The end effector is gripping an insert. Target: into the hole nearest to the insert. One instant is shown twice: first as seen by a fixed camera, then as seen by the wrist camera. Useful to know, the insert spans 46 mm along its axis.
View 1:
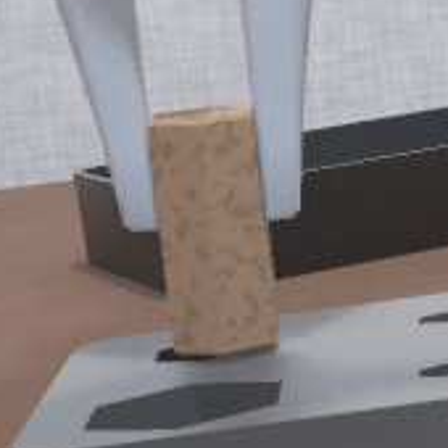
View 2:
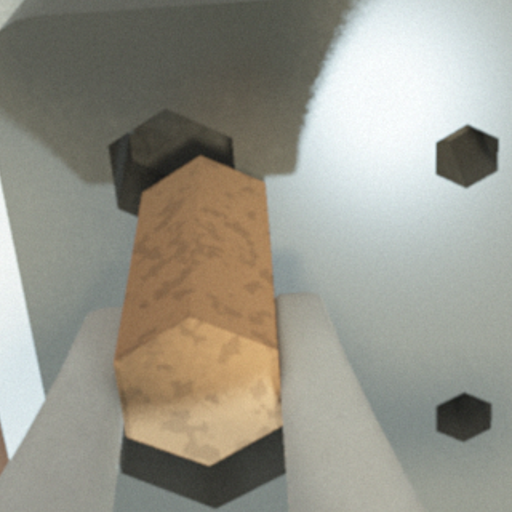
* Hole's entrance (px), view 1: x=207, y=349
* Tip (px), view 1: x=228, y=345
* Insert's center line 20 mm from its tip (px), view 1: x=216, y=246
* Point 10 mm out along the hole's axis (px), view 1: x=199, y=301
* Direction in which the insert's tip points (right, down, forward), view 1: [0.07, 0.97, 0.24]
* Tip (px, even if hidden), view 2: x=207, y=216
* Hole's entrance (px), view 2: x=173, y=174
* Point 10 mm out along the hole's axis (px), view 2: x=167, y=202
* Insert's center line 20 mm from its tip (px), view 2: x=204, y=282
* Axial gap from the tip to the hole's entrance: 1.6 mm
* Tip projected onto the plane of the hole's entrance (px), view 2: x=208, y=211
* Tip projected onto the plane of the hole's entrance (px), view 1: x=229, y=353
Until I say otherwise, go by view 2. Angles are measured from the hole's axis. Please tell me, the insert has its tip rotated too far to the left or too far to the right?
Too far to the left.
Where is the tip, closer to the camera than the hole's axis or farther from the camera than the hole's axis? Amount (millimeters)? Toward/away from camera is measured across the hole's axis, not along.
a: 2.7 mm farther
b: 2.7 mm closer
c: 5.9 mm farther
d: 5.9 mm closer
c
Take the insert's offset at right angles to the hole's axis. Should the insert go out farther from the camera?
No
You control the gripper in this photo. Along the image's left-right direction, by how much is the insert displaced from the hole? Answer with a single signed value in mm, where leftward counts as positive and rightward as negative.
-6.7 mm
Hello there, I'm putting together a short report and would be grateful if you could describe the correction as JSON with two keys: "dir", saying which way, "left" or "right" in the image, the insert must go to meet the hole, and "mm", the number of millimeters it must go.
{"dir": "left", "mm": 6.7}
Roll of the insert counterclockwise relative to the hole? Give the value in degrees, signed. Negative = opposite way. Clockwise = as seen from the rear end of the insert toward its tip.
0
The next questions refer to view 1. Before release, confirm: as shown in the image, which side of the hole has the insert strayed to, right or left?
Right
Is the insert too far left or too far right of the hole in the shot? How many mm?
Right, 4.2 mm
